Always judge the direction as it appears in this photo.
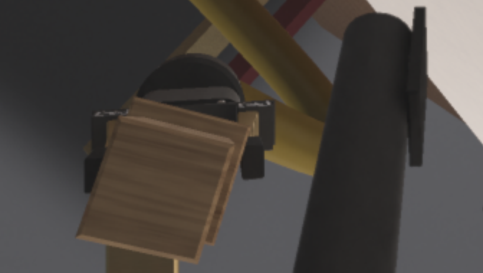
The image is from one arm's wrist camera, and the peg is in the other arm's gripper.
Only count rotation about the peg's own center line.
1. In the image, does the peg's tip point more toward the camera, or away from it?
toward
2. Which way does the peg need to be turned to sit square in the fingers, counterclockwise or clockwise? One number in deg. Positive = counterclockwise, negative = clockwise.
18
